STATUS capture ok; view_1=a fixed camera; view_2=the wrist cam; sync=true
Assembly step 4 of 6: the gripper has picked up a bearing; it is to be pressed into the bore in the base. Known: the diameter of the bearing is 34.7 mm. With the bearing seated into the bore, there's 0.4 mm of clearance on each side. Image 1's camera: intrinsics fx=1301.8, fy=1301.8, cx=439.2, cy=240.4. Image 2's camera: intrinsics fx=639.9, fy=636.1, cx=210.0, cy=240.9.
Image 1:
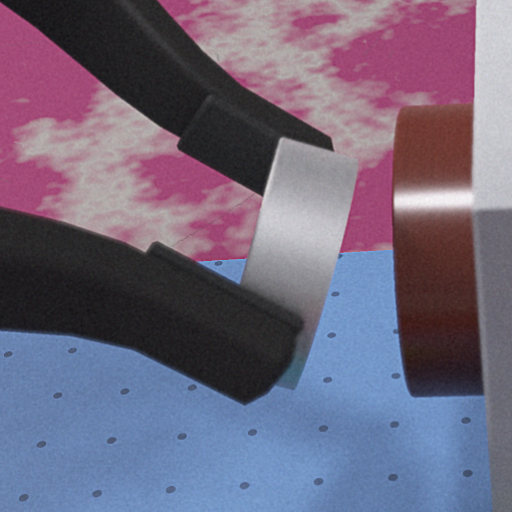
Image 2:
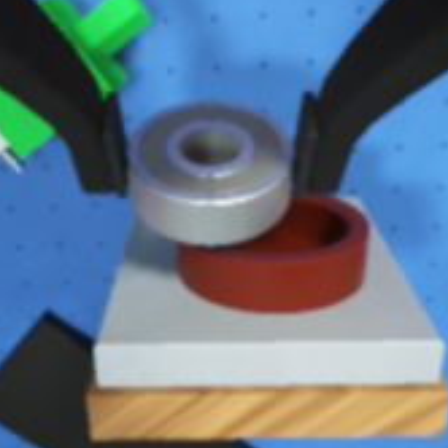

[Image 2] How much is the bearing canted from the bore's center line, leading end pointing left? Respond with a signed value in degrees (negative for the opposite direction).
2
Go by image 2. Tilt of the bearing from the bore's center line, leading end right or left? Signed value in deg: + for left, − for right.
2
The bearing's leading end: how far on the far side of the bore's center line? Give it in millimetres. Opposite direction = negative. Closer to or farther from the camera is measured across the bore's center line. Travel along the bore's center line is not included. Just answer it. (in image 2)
-7.8
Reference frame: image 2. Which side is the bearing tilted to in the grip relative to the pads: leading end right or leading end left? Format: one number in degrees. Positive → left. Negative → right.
0
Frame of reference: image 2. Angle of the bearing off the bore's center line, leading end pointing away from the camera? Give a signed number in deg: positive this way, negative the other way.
21
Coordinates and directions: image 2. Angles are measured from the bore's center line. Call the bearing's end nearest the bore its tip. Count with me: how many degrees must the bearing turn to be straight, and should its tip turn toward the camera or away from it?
21 degrees, toward the camera.
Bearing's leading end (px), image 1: [324, 273]
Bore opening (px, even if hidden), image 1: [407, 251]
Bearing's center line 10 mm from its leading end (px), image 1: [257, 255]
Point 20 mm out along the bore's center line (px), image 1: [281, 256]
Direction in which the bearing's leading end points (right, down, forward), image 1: [0.95, 0.27, 0.14]
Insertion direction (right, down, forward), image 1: [1.00, -0.04, -0.07]
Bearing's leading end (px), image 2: [210, 187]
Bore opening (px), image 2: [271, 219]
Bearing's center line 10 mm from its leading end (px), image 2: [210, 151]
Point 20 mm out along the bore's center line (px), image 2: [273, 136]
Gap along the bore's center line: 10.7 mm
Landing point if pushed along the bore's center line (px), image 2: [211, 232]
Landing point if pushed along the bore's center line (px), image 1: [398, 271]
